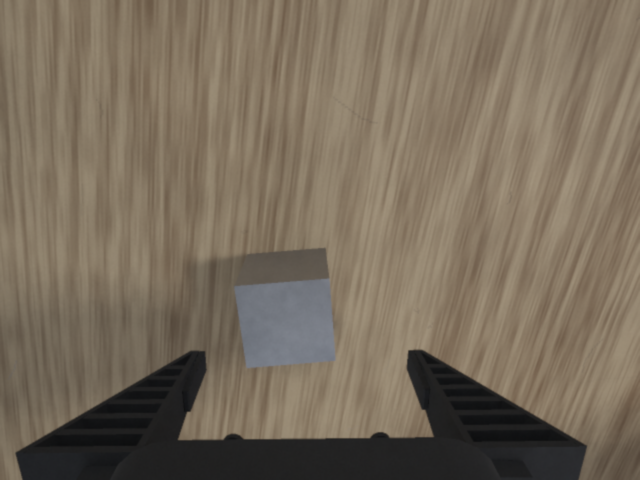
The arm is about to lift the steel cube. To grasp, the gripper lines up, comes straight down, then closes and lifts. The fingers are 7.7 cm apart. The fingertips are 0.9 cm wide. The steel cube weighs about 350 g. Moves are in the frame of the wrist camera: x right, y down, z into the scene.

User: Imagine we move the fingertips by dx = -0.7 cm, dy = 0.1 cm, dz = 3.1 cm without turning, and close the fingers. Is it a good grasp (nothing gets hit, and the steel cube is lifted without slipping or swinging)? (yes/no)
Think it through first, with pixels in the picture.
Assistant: Open fingertips: (208, 341) and (376, 341)
Their height above the table: 1.0 cm
Way in: clear.
The fingers overlap it by 2.5 cm from their tips.
They meet a corner or a slope.
That's too steep for friction to hold.
Answer: no

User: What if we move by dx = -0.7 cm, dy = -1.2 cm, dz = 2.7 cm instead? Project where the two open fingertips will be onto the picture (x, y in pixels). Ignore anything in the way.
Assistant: (207, 316) and (378, 316)

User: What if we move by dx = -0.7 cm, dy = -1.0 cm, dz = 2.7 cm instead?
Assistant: (207, 321) and (379, 320)
